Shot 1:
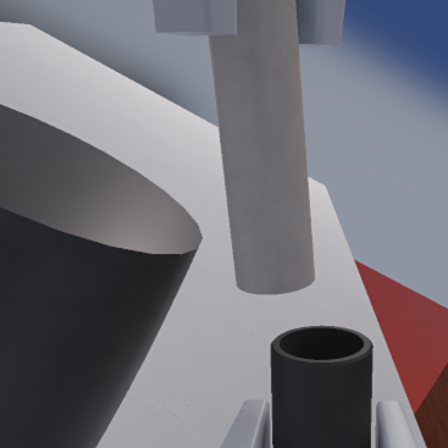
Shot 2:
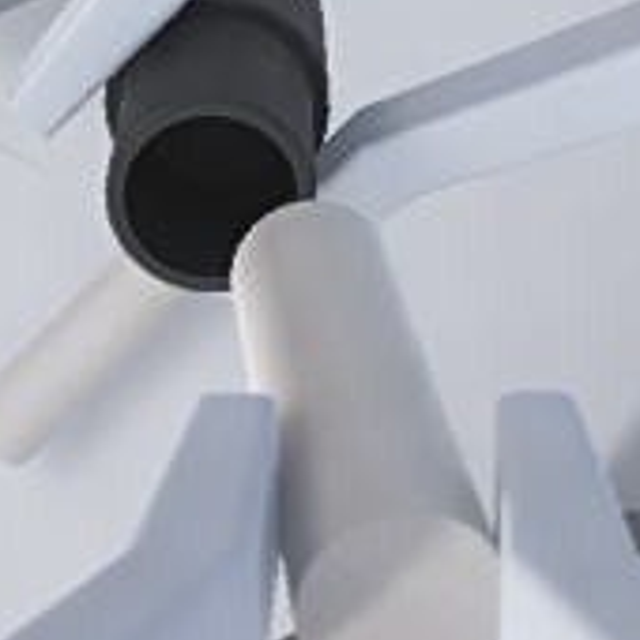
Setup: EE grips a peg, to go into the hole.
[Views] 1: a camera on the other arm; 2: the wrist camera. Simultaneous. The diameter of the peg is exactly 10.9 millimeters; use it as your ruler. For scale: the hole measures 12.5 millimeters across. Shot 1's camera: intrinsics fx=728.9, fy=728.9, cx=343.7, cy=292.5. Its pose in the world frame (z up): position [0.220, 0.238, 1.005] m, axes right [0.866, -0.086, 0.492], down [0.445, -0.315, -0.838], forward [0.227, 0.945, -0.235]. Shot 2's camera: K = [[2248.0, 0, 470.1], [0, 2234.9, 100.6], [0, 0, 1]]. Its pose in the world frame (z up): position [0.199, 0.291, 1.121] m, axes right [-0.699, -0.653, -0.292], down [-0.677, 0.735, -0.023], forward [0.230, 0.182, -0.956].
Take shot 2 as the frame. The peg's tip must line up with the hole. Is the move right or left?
left

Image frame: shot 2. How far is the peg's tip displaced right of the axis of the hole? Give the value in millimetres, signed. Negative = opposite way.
7.1

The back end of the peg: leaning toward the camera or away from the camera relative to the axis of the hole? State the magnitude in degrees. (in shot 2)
0 degrees

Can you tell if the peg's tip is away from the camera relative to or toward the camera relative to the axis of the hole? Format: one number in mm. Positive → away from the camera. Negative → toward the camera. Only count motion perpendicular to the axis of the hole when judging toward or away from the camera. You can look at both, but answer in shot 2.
1.5

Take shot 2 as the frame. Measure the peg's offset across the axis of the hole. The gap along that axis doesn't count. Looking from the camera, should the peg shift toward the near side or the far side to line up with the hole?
Near side

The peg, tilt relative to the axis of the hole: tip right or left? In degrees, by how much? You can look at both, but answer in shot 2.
left, 5 degrees
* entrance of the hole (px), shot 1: (321, 343)
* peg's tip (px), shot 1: (275, 280)
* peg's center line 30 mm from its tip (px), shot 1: (254, 51)
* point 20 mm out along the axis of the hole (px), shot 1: (321, 209)
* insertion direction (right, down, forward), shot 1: [-0.01, 0.95, 0.32]
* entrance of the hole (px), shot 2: (210, 197)
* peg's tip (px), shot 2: (312, 275)
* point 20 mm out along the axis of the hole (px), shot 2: (202, 307)
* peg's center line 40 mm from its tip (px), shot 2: (393, 572)
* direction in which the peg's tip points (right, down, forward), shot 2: [-0.17, -0.31, 0.94]
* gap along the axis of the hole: 10.8 mm
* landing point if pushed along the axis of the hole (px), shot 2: (309, 218)
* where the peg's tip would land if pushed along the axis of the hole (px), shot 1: (277, 352)

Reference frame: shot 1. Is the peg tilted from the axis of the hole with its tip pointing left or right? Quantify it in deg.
right, 4 degrees

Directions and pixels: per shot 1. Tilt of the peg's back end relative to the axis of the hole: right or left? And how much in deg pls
left, 4 degrees
